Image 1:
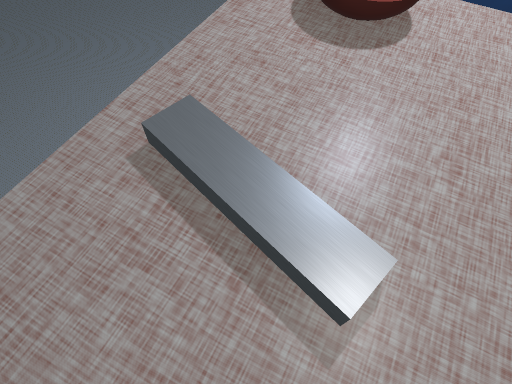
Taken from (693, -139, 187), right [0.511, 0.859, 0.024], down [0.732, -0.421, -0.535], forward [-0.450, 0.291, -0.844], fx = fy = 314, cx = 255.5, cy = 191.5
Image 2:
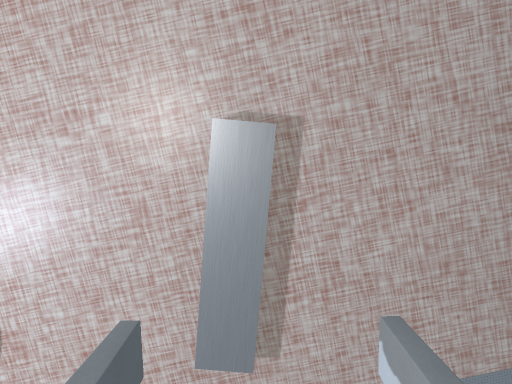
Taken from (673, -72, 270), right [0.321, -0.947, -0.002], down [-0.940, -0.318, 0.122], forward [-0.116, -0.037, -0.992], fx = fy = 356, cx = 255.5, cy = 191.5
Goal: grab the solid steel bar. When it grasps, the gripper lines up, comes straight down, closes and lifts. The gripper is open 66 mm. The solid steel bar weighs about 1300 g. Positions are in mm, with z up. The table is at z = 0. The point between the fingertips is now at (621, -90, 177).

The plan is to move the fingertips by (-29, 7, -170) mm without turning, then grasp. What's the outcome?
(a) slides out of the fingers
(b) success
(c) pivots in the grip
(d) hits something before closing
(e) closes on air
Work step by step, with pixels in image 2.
Open fingertips: (193, 255) and (280, 254)
Their height above the table: 7 mm
Way in: clear.
The fingers overlap it by 14 mm from their tips.
Width at the pads: 45 mm
Once gripped, the pads press on it about 5° from head-on.
Weight: about 1300 g
Center of mass: (234, 247), 7 mm horizontally from the middle of where it's gripped
The pads can hold that.
Answer: b

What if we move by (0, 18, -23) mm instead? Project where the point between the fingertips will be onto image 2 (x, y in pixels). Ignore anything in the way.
(209, 294)

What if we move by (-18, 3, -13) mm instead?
(232, 371)

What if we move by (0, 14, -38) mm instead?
(224, 280)

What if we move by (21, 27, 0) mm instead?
(191, 246)

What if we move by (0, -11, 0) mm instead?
(296, 358)
